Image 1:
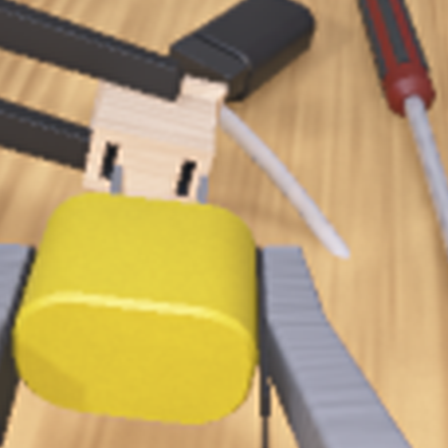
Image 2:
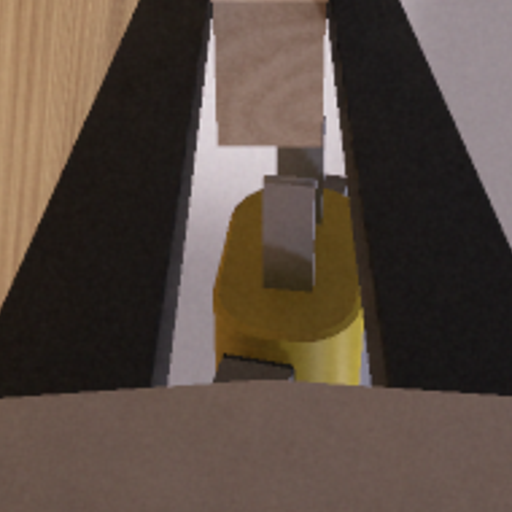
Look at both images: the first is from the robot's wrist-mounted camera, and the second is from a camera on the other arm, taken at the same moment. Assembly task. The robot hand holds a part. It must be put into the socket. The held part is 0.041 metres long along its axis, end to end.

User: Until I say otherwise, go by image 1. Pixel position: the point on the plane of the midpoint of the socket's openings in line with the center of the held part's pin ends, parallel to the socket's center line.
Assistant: (164, 156)
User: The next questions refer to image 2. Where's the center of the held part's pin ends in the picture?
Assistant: (295, 145)
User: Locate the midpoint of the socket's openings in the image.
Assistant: (269, 94)
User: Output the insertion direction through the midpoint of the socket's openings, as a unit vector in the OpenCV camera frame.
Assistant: [0.00, -0.85, -0.52]
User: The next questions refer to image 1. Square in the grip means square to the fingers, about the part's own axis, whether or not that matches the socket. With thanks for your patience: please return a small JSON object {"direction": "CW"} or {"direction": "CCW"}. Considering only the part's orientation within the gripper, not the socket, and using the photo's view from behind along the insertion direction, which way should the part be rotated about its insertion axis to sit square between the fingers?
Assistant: {"direction": "CCW"}
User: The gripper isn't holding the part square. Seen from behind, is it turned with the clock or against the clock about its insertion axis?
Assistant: It's turned with the clock.
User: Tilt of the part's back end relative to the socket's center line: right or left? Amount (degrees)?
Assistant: 1 degree left
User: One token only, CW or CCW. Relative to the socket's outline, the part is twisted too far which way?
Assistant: CCW
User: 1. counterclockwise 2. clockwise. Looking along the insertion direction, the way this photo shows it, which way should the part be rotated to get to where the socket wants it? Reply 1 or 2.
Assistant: 2
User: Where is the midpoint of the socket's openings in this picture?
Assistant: (147, 170)
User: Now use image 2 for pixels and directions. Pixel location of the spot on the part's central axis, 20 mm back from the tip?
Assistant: (293, 266)
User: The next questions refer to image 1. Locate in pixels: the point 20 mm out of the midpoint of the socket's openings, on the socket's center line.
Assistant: (136, 240)
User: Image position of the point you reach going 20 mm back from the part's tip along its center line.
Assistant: (148, 263)
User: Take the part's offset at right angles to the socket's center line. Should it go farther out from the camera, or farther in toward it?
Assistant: Farther out from the camera, 3.0 mm.
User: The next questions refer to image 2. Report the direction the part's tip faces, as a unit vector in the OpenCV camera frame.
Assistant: [0.00, -0.86, -0.51]
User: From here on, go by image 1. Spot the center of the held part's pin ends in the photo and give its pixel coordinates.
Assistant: (160, 186)
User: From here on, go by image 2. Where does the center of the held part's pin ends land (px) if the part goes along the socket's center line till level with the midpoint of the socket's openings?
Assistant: (296, 83)
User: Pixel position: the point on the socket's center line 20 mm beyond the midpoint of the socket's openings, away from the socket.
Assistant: (269, 222)
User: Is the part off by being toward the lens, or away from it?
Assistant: Away from the lens, 2.2 mm.
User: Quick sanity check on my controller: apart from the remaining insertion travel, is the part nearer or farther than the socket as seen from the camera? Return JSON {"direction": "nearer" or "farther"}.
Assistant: {"direction": "farther"}
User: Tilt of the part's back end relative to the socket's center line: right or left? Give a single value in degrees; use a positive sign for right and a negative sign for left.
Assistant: 0
